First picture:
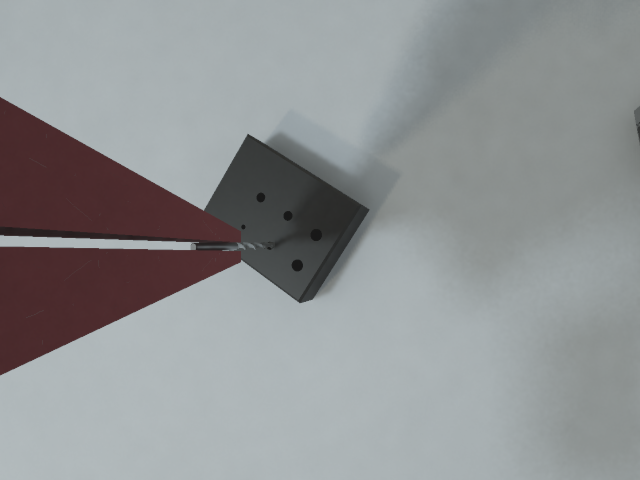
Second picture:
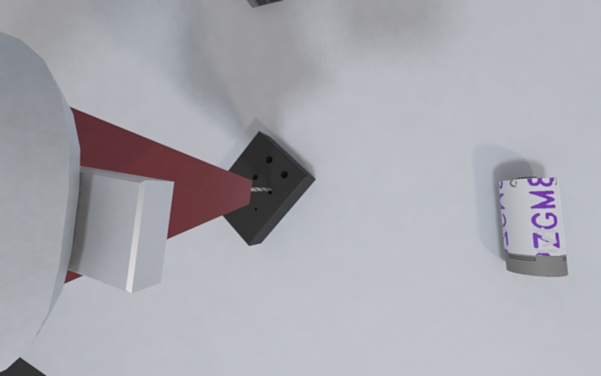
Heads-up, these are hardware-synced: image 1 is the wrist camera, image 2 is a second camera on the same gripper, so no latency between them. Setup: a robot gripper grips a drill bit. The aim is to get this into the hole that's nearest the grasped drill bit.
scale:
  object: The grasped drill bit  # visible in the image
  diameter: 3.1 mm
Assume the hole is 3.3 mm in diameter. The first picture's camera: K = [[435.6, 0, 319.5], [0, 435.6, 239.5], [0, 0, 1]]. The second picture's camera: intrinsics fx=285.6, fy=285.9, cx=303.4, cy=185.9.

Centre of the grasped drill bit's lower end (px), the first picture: [273, 245]
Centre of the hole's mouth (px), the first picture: [269, 245]
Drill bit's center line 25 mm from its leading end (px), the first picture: [244, 246]
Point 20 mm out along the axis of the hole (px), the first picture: [250, 244]
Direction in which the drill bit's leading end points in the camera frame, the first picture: [0.38, 0.00, 0.92]
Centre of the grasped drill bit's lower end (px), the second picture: [270, 189]
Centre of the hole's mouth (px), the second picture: [269, 192]
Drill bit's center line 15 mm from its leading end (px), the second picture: [260, 189]
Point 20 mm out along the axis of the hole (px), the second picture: [255, 190]
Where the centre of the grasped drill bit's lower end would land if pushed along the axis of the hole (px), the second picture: [270, 189]
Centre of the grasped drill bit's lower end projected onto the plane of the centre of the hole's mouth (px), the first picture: [273, 245]

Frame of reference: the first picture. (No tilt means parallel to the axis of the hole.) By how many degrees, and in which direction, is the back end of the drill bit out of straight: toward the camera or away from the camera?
4°, away from the camera

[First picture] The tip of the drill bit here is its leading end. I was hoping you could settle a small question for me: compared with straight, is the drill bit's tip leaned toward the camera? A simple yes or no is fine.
Yes

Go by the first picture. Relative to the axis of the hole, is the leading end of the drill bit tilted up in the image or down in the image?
Up

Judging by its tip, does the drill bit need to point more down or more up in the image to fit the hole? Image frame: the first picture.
down

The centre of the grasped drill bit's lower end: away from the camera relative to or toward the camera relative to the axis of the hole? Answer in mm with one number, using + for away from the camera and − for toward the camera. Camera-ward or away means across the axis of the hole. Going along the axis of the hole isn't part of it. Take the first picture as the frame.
-2

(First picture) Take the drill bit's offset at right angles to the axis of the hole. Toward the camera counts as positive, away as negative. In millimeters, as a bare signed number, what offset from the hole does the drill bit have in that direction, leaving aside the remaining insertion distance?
2

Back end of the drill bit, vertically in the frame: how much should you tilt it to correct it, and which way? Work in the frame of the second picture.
5°, up

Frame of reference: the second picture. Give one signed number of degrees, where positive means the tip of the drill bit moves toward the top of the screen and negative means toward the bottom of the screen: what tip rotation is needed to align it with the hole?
-5

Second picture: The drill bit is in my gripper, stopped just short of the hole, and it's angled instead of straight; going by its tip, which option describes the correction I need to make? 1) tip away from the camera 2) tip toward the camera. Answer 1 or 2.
2

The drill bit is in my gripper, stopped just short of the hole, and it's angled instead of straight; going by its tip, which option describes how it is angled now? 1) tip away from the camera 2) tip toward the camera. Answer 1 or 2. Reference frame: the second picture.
1
